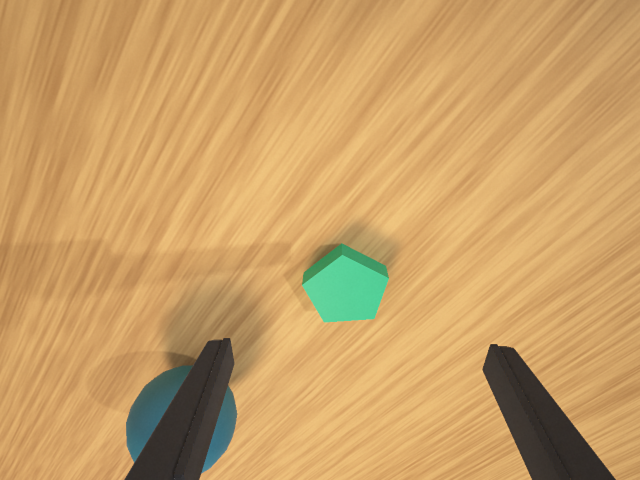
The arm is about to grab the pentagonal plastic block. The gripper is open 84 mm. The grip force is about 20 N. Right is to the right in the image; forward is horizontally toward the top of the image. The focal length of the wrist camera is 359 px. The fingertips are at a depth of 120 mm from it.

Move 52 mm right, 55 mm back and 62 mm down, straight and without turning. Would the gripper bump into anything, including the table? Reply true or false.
false

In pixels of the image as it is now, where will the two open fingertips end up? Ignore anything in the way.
(363, 340) and (515, 343)
